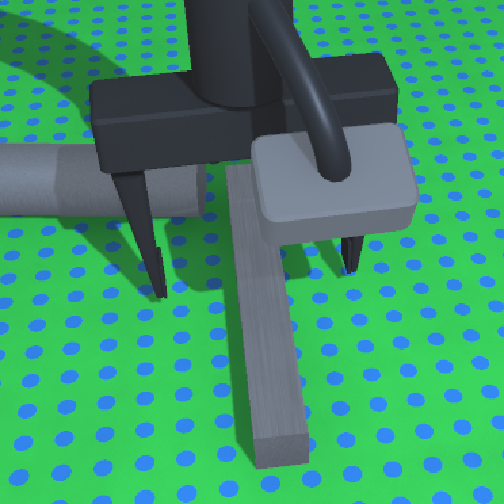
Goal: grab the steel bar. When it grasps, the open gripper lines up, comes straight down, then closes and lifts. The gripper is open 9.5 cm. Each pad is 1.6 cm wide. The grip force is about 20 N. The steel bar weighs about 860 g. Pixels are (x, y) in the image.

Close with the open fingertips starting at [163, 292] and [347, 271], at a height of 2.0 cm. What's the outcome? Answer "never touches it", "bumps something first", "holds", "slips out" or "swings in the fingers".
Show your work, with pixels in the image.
Way in: clear.
The fingers overlap it by 0.4 cm from their tips.
Width at the pads: 2.3 cm
Once gripped, the pads press on it head-on.
Weight: about 860 g
Center of mass: [261, 296], 0.3 cm horizontally from the middle of where it's gripped
The pads can hold that.
Answer: holds
